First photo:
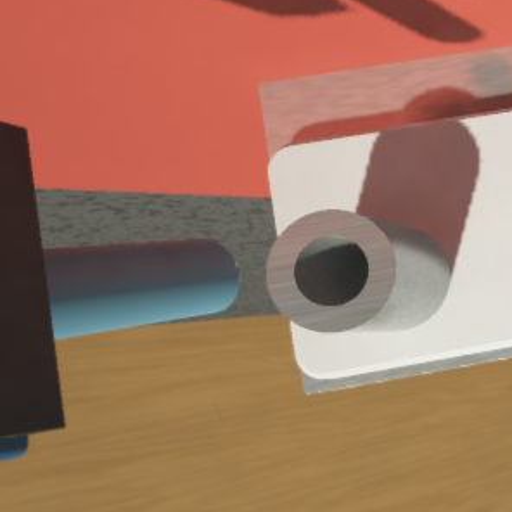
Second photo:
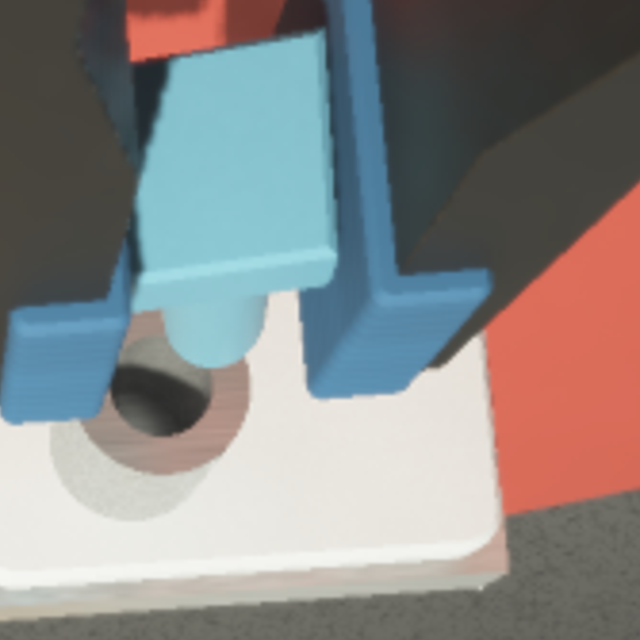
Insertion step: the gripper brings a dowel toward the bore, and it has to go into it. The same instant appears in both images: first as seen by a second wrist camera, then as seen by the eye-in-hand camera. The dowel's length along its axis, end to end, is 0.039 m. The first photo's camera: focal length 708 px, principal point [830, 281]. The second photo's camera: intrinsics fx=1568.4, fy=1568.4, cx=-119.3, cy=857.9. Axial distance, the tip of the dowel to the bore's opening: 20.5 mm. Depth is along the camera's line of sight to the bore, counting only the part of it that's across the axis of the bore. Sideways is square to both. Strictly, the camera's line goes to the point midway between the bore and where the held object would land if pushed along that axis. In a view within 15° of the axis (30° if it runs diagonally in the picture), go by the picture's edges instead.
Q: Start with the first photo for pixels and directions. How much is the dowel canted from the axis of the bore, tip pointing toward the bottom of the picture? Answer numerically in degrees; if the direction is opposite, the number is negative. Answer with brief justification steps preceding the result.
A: Tip at [214, 274]
10 mm back along its center line: [108, 287]
If it were straight, that would be at [129, 267]
The difference has a component of 21.9 px toward the bottom of the picture
At about 10.75 px/mm, that's 21.9 / 10.75 = 2.0 mm
Its tail end leans asin(2.0 / 10) = 12° that way, so its tip points toward the top of the picture
=> -12
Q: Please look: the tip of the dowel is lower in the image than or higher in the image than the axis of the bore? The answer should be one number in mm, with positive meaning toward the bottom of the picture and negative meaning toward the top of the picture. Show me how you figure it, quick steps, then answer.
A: Tip at [214, 274], bore at [331, 270]
Gap along the axis ≈ 20.5 mm
Pushed straight in, it lands at [333, 285]
Its miss has a component of 14.0 px toward the bottom of the picture
Scale that way ≈ 7.35 px/mm
Offset = 14.0 / 7.35 = 1.9 mm
=> 1.9
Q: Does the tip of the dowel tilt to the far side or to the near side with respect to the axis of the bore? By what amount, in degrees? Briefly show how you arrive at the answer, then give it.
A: If it were straight, the dowel would be seen about 37° from end-on
It's seen about 49° from end-on
Its tail end leans 49 - 37 = 12° to the far side, so its tip points to the near side
=> 12 degrees to the near side
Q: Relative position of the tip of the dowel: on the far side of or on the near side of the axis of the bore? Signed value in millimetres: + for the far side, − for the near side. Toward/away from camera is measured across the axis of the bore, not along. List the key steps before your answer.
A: The first photo: tip at [214, 274], bore at [331, 270]
The second photo: tip at [214, 318], bore at [161, 385]
Let g be the gap along the axis, d the offset away from the first photo's camera, and s the offset downward in the first photo
s ≈ 1.9 mm
In the first photo it looks 10.1 mm out along the axis: 0.52 g + 0.85 d - 0.01 s = 10.1
In the second photo it looks 1.1 mm across the axis (right is positive): -0.95 d + 0.3 s = 1.1
Solving: g = 20.4 mm, d = -0.6 mm
=> -0.6
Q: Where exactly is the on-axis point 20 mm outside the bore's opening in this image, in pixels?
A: [215, 257]
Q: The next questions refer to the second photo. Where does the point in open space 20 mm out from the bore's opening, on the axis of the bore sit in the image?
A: [211, 297]
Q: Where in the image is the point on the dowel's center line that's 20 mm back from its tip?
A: [216, 251]
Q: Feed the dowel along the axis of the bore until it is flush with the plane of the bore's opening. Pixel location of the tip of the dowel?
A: [163, 406]
